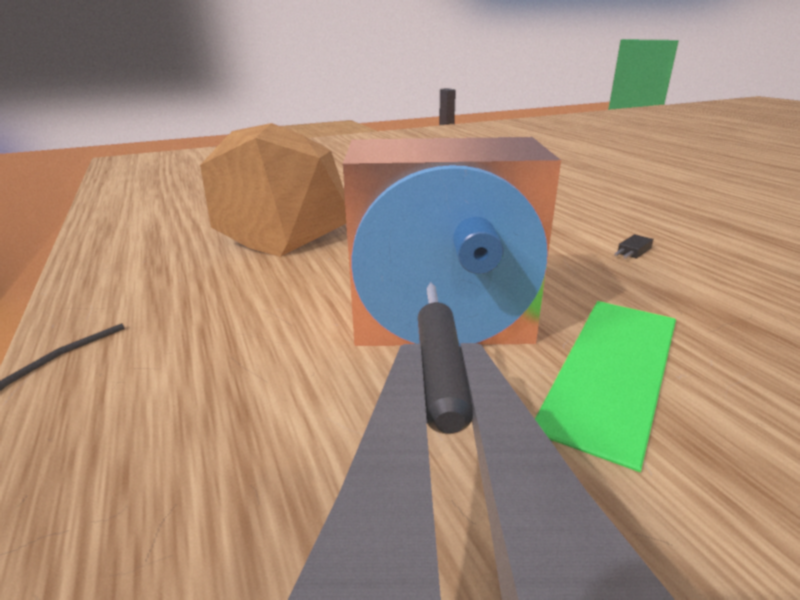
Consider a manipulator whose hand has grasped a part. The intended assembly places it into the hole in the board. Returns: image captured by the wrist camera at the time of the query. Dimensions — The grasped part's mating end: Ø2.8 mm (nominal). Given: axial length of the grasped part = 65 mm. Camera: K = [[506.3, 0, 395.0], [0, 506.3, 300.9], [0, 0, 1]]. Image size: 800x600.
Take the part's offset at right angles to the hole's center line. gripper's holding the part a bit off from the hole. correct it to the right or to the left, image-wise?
to the right

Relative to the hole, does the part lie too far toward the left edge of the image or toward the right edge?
It lies too far toward the left edge.

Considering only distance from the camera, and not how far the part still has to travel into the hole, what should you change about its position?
Move it closer to the camera

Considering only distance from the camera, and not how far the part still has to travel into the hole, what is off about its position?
It is too far from the camera

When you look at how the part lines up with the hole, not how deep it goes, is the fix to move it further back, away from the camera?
No
